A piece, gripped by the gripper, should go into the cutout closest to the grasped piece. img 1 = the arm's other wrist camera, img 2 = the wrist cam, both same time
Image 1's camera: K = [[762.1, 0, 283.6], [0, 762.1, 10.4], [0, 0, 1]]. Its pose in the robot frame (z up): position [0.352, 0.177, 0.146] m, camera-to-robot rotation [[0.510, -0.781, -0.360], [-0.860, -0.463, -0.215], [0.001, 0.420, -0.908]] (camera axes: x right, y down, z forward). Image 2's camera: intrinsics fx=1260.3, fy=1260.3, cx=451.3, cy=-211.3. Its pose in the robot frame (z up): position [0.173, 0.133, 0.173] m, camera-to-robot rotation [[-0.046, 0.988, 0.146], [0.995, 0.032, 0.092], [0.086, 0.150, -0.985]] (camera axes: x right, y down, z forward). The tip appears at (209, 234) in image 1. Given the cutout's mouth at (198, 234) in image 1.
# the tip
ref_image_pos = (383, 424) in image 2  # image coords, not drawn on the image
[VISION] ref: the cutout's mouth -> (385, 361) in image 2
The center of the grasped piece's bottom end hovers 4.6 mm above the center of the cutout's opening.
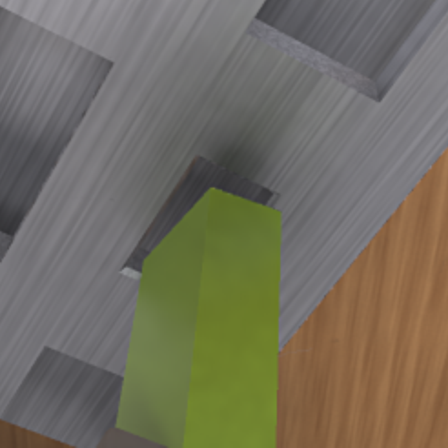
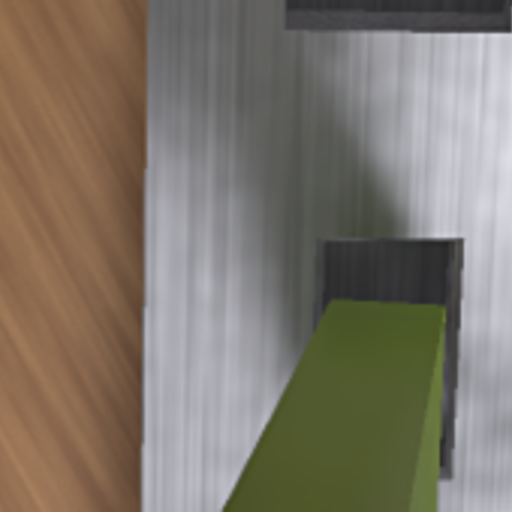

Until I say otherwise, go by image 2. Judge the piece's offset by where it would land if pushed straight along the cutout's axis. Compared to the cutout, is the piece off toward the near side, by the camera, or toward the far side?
Toward the far side, 4.9 mm.
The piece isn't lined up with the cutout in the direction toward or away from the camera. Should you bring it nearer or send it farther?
Nearer
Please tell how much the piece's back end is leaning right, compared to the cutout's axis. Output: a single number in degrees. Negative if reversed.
-6.6
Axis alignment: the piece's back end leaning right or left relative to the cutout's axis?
Left
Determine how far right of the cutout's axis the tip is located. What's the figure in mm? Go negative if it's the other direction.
-0.7
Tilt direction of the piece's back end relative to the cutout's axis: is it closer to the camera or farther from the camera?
Closer
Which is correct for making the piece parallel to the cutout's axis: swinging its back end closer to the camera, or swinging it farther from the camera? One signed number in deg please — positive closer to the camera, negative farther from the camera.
-16.7
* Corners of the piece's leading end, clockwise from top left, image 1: (212, 187), (276, 209), (207, 274), (148, 256)
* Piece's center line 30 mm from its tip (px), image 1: (191, 416)
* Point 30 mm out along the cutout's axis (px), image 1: (177, 374)
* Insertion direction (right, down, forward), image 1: [0.00, -0.42, 0.91]
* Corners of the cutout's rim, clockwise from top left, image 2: (324, 245), (455, 245), (444, 472), (316, 474)
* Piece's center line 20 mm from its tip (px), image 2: (363, 498)
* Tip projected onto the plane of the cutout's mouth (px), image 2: (382, 399)
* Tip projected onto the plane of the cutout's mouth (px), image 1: (212, 216)
